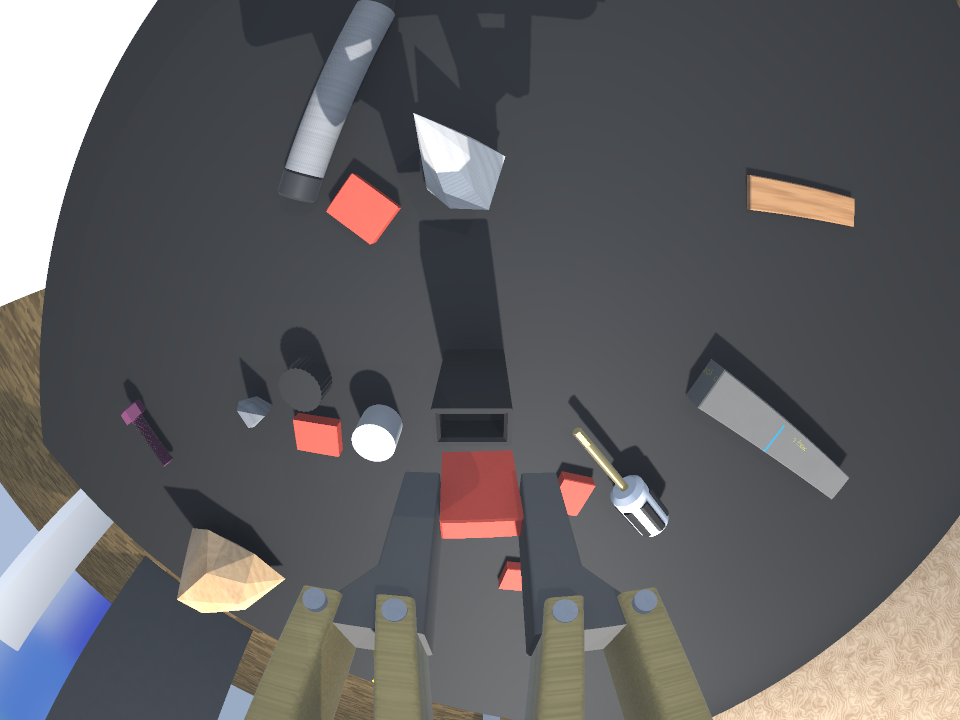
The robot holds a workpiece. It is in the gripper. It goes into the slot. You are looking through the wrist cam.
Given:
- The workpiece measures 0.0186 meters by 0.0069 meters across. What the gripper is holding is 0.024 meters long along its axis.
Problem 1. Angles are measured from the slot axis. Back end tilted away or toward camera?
away
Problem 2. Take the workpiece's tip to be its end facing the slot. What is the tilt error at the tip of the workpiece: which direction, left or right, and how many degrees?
Left, 3.3°
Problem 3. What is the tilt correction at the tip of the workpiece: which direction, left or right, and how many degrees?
Right, 3.3°
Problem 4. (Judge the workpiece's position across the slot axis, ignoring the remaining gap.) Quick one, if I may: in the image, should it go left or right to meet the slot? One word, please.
left
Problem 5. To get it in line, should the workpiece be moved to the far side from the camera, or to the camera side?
To the far side from the camera, 3 mm.
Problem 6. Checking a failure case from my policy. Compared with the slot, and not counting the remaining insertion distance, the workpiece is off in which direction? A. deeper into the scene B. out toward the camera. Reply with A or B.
B
